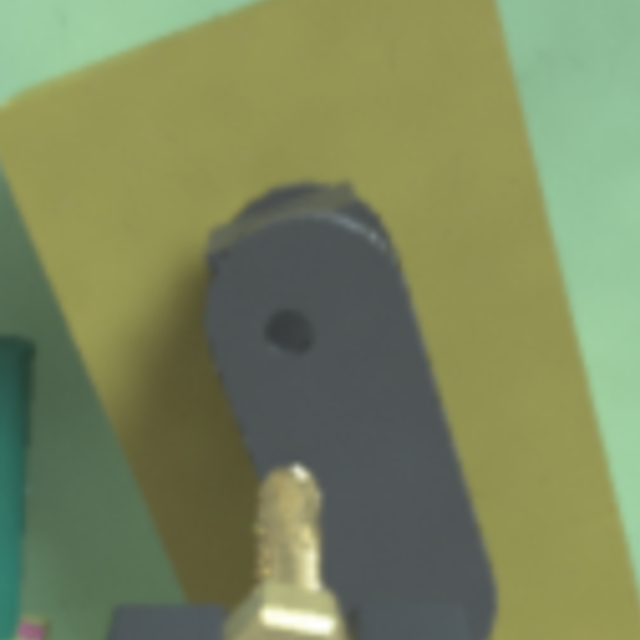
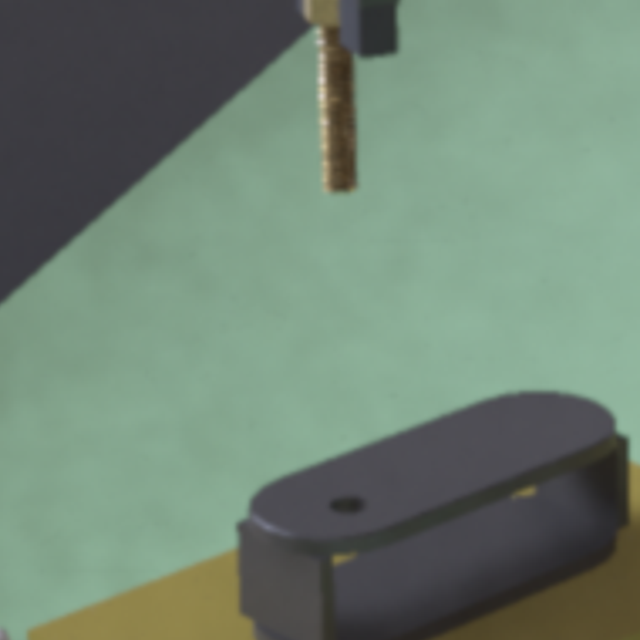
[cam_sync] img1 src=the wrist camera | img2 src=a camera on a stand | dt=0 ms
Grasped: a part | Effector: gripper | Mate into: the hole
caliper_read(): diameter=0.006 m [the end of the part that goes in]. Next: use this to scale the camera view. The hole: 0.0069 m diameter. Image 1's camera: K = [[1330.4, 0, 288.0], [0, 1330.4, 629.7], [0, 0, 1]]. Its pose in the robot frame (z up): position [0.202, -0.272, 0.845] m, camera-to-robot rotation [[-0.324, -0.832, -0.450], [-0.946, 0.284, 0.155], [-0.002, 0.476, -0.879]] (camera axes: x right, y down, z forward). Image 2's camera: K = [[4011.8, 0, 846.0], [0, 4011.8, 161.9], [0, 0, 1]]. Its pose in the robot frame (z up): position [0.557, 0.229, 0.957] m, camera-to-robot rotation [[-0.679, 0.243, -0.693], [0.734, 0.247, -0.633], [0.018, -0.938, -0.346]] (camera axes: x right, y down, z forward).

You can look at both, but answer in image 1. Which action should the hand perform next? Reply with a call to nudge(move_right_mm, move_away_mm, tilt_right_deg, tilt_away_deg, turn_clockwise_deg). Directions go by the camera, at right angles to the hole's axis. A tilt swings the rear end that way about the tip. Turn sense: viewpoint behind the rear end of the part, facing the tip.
nudge(0.0, 0.0, 0, 0, 0)
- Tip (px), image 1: x=288, y=494
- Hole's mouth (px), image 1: x=289, y=333
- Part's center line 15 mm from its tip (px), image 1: x=287, y=557
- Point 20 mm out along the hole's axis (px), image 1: x=288, y=378
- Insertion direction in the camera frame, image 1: [0.00, -0.48, 0.88]
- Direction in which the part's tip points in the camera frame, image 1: [0.00, -0.48, 0.88]
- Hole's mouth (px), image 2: x=349, y=505
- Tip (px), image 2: x=340, y=188
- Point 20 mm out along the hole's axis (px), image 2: x=346, y=398
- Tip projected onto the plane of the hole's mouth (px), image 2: x=349, y=505
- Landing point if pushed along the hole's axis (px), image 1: x=288, y=334
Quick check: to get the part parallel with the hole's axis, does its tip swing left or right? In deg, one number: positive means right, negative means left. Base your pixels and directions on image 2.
0
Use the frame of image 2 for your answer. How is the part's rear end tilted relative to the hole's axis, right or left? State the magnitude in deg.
0°
